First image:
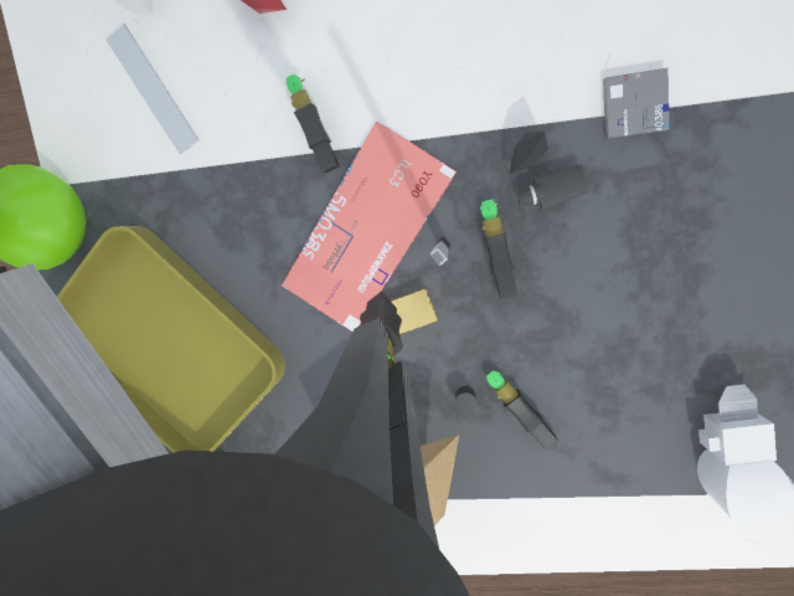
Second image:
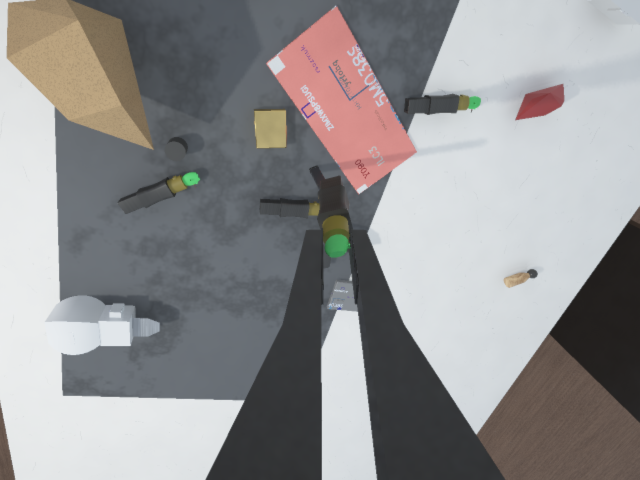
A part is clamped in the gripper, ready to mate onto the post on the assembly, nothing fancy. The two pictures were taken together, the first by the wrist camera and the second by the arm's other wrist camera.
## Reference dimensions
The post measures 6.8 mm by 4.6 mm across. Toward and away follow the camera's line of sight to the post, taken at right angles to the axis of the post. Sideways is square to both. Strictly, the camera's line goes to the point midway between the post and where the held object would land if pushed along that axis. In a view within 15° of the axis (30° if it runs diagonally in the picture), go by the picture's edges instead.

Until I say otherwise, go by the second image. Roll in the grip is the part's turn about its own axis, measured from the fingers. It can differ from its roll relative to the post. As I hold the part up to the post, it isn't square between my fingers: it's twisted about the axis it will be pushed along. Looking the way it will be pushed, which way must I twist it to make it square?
Clockwise
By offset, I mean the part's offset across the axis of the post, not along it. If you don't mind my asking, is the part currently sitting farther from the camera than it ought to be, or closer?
closer
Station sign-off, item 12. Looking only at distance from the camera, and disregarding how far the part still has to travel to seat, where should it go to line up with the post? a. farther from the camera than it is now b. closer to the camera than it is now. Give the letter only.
a
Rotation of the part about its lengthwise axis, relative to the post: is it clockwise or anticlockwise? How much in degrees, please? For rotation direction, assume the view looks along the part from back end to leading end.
clockwise, 2 degrees
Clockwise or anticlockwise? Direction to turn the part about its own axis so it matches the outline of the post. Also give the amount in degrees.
anticlockwise, 2 degrees
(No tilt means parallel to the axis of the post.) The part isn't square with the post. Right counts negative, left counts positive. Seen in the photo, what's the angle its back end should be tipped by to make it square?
-11°
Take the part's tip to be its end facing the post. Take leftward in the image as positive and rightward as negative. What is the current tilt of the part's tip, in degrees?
-11°
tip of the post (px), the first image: (438, 256)
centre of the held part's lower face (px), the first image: (381, 305)
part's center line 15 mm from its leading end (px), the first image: (381, 317)
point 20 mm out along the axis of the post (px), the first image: (436, 261)
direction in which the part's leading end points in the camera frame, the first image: [0.00, -0.32, 0.95]
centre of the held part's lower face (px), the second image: (332, 184)
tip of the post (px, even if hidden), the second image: (348, 233)
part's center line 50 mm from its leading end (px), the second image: (335, 234)
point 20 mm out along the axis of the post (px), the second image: (358, 250)
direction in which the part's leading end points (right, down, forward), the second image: [0.00, -0.55, 0.84]
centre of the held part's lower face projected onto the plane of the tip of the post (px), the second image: (332, 184)
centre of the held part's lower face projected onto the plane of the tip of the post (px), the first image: (382, 304)
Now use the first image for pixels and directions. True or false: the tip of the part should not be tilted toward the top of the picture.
True
